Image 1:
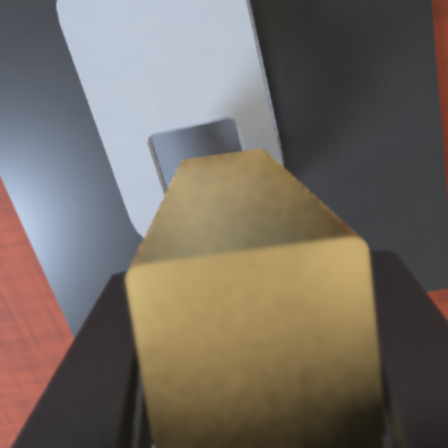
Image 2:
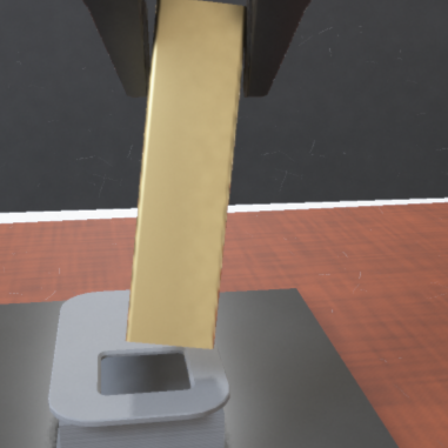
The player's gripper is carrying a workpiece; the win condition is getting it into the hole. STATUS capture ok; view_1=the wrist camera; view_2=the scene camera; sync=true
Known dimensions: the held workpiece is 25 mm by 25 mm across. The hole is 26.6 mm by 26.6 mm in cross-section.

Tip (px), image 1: (228, 196)
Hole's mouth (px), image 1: (201, 167)
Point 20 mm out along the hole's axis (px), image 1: (195, 197)
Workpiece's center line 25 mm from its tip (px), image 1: (232, 216)
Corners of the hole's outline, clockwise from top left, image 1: (148, 137), (233, 118), (253, 197), (173, 212)
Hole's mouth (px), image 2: (144, 369)
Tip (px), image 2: (170, 337)
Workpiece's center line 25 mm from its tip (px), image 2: (178, 253)
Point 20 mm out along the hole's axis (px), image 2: (142, 309)
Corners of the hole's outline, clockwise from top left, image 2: (100, 352), (183, 347), (192, 387), (100, 394)
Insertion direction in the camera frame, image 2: [0.00, 0.94, 0.35]
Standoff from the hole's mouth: 13 mm
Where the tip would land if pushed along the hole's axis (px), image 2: (171, 375)
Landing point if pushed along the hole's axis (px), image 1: (230, 177)
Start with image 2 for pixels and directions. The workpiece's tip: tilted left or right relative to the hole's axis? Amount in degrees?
7.1° left
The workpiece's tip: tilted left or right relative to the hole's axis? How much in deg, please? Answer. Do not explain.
7.1° left
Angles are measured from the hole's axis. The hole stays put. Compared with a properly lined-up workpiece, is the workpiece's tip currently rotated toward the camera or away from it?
The tip is rotated 15.1° toward the camera.
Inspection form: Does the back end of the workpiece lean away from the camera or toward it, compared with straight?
The back end leans 15.1° away from the camera.
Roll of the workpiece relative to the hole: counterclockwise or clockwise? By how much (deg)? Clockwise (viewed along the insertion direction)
5.9° clockwise
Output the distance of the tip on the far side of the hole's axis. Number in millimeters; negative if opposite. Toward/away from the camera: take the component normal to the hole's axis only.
-5
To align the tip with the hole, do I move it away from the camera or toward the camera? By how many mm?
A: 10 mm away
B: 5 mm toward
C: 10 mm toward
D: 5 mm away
D
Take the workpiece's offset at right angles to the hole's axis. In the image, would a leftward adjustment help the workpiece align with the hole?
Yes
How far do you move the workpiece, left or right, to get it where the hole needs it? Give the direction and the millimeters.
8 mm left
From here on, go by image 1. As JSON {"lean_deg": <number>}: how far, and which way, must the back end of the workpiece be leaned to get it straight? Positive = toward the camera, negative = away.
{"lean_deg": -16.6}
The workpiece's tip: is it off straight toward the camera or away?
Away, by 16.6°.
